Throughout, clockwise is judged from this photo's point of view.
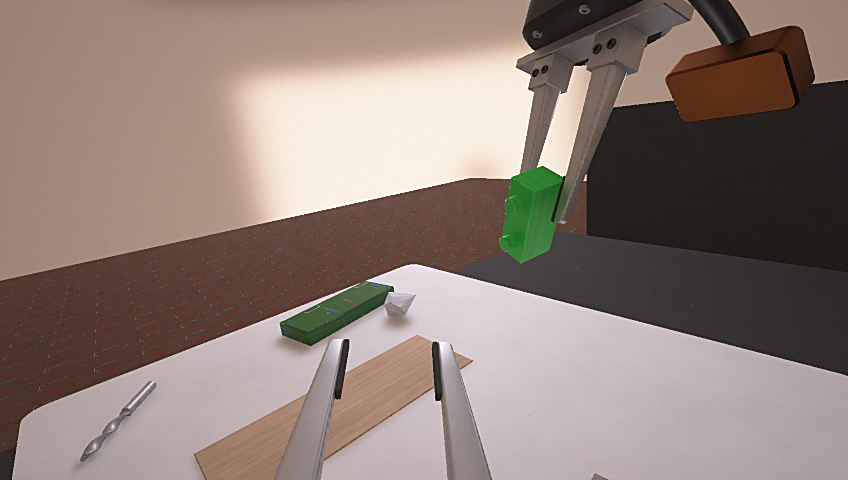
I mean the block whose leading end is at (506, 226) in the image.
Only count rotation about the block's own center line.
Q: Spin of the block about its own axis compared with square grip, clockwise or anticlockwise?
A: clockwise
